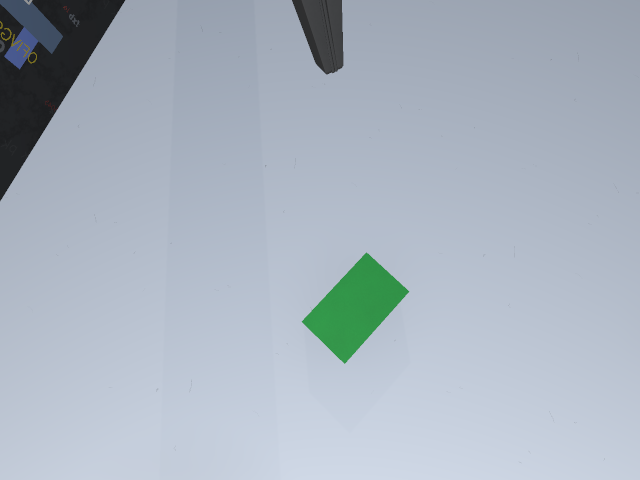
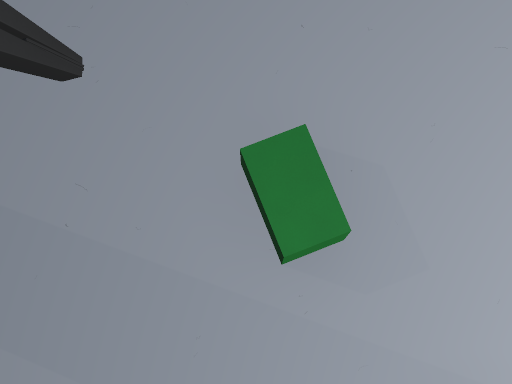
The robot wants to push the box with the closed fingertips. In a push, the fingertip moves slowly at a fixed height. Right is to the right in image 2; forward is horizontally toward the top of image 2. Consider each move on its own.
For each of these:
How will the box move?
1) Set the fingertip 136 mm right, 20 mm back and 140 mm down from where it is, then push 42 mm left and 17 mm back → It slides, and turns clockwise by about 50° (seen from above).
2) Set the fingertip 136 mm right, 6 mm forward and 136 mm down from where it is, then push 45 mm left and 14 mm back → It slides, and turns counterclockwise by about 35° (seen from above).
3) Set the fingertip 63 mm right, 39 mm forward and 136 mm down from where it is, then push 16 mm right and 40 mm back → It slides along with almost no turn.
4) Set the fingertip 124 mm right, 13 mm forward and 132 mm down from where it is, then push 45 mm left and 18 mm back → It slides, and turns counterclockwise by about 50° (seen from above).
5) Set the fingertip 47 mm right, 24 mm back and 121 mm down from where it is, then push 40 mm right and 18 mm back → It slides, and turns counterclockwise by about 25° (seen from above).
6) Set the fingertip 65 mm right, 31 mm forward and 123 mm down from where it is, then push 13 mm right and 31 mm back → It slides along with almost no turn.
